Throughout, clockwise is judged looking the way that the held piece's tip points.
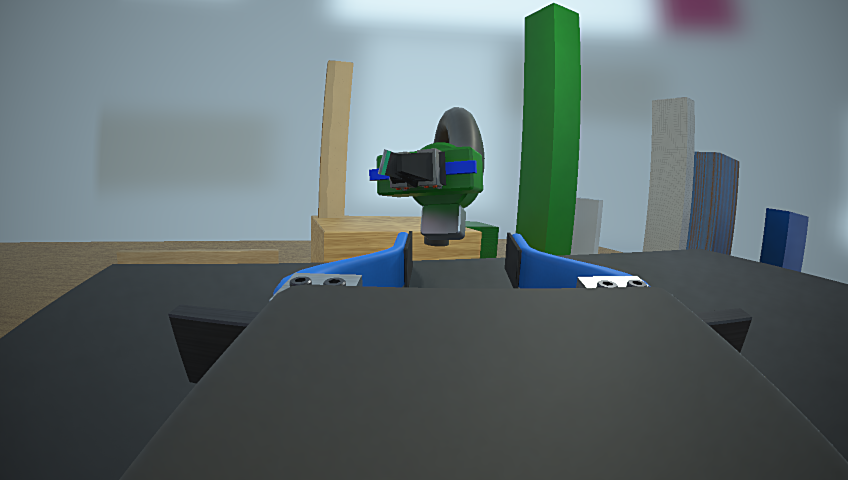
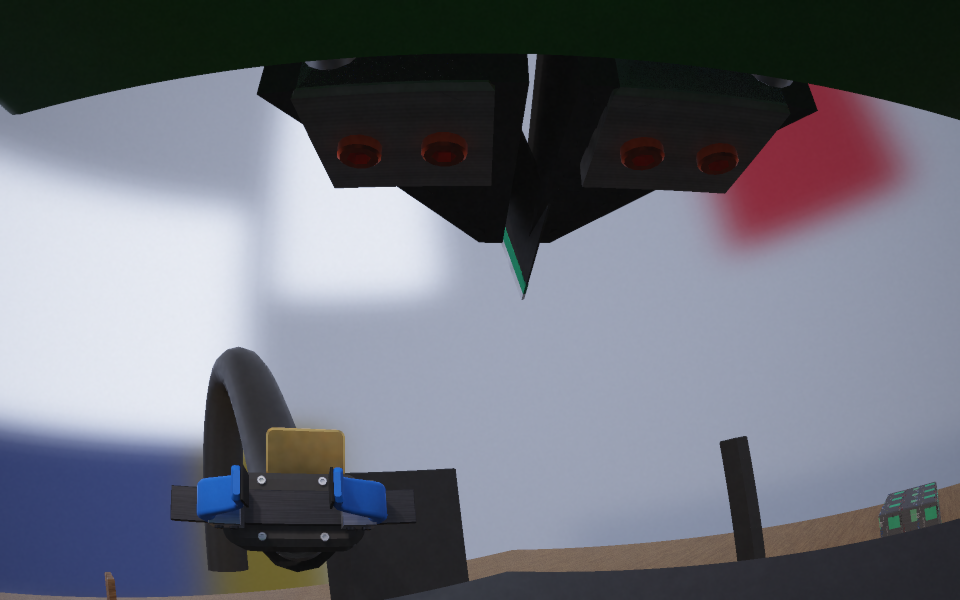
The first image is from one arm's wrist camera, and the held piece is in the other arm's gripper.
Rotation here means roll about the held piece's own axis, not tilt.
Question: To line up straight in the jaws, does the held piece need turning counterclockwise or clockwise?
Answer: Clockwise
